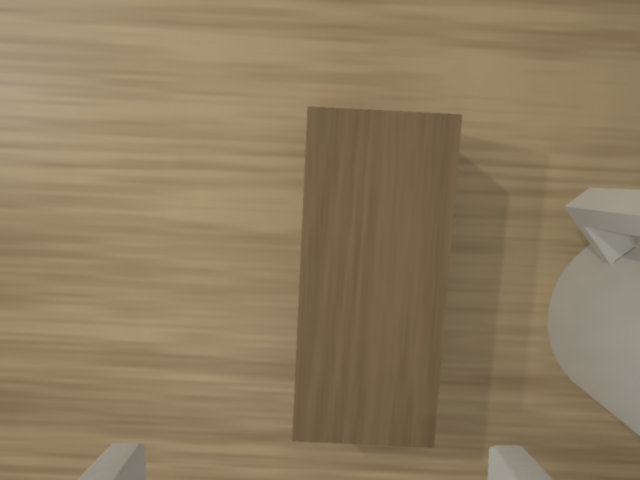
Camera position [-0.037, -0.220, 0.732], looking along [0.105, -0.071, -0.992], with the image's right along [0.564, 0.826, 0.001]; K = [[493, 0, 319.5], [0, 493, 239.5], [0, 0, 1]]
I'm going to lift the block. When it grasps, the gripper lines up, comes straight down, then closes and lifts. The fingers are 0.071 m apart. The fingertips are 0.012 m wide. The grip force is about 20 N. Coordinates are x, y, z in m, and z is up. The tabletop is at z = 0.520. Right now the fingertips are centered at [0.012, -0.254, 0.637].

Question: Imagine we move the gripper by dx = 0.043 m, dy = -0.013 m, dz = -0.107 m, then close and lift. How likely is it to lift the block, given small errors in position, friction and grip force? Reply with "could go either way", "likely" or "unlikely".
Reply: unlikely
